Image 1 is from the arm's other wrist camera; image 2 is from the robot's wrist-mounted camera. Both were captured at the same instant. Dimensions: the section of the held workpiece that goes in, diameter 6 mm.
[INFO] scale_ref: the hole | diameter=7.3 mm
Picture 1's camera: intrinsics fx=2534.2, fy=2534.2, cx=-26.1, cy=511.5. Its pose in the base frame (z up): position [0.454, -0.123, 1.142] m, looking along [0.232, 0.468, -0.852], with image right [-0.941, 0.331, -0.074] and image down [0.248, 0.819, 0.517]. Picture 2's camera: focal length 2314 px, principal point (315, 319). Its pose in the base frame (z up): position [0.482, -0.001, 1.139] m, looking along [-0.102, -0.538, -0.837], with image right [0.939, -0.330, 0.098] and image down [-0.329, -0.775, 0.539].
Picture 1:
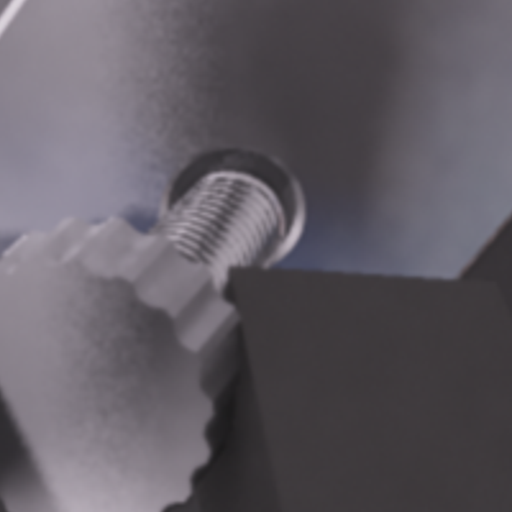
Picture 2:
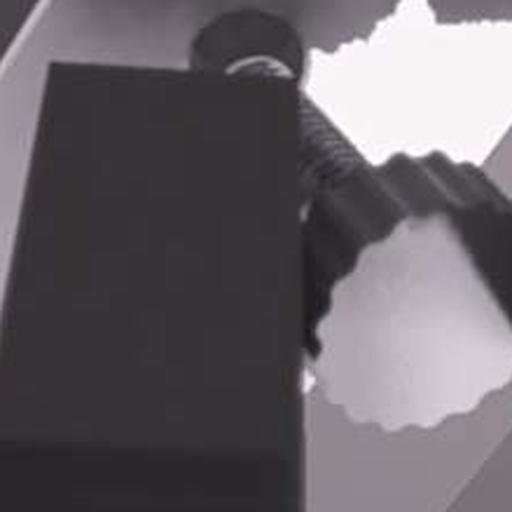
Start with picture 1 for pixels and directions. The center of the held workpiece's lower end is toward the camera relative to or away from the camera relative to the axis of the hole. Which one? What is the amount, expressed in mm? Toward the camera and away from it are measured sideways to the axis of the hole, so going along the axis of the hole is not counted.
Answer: 1 mm toward
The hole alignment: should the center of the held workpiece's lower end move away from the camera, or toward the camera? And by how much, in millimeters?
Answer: 1 mm away
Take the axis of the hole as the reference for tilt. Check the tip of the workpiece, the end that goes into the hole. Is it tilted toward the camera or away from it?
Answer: Away from it
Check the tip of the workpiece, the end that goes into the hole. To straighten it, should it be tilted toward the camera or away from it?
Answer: Toward the camera
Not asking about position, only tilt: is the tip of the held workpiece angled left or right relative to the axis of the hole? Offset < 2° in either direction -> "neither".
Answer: right
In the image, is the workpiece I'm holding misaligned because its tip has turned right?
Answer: Yes
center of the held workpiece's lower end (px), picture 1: (235, 220)
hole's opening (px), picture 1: (231, 211)
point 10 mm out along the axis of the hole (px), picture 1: (234, 290)
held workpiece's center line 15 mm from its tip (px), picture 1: (141, 321)
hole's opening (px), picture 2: (247, 66)
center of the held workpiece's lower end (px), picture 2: (249, 98)
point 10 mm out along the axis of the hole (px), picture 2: (260, 143)
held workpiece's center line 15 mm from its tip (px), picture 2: (355, 222)
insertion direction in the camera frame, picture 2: [-0.10, -0.54, 0.84]
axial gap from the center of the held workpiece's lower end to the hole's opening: 3 mm
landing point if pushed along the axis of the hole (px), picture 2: (246, 77)
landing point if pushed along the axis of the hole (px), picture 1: (234, 199)
